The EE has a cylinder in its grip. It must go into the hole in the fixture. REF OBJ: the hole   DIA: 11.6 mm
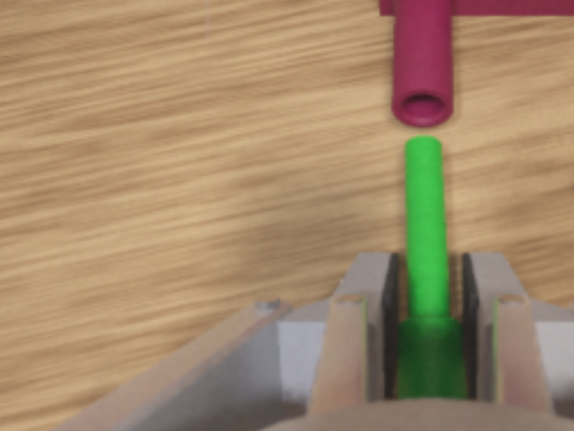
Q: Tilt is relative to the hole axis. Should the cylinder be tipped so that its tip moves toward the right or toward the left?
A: Its tip should move toward the right.

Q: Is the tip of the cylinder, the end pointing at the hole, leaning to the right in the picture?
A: No
